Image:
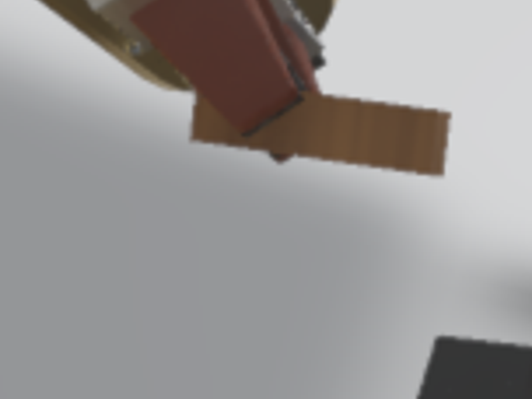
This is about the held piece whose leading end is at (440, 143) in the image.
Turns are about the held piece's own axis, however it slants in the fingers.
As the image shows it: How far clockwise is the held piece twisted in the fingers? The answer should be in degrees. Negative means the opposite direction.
-18.7
